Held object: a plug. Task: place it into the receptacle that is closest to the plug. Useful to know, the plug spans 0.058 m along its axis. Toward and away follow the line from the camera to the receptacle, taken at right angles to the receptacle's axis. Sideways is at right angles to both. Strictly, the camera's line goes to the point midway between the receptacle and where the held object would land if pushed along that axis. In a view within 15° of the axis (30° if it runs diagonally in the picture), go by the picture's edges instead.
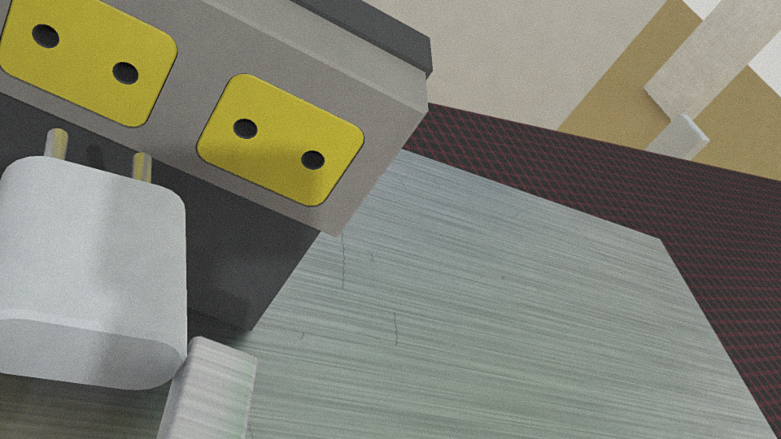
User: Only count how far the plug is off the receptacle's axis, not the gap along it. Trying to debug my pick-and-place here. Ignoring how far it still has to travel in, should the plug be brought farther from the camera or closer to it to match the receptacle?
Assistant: Closer
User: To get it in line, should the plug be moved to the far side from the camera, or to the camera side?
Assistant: To the camera side, 9.4 mm.
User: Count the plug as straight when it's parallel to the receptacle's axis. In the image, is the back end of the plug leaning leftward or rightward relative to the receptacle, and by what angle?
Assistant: Rightward, 13°
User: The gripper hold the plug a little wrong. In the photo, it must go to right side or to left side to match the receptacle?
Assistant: Left side
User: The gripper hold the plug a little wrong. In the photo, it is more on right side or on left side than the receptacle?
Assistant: Right side
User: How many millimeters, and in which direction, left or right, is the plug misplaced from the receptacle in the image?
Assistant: 12.6 mm, right
